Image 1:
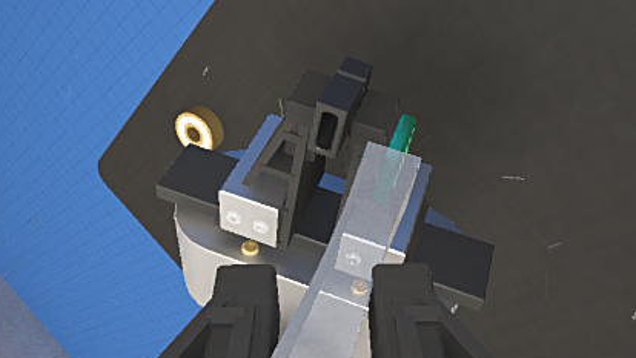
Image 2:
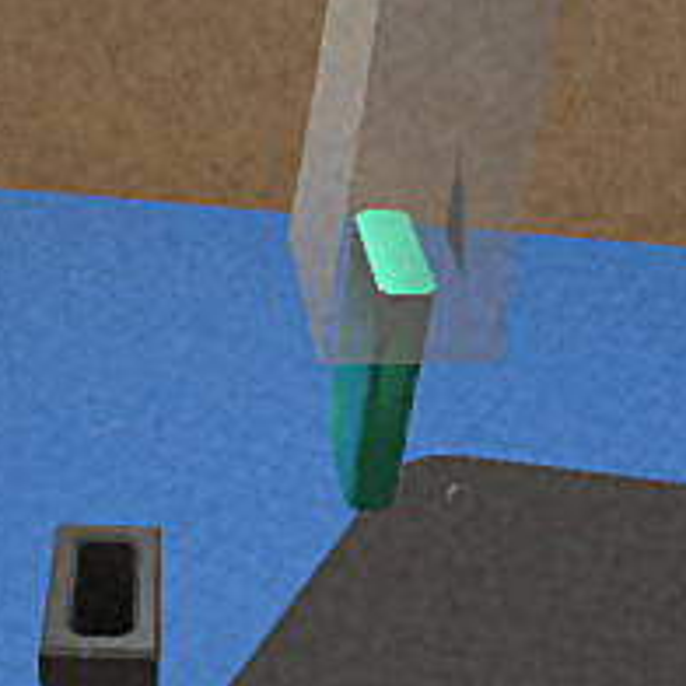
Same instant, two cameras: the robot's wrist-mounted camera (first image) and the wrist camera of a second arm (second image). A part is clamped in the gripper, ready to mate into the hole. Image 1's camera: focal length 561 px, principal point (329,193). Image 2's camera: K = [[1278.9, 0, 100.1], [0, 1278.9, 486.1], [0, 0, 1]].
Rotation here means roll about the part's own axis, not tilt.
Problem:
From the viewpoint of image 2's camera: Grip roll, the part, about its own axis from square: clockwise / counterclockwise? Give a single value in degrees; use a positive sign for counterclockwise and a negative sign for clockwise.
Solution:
-5.8
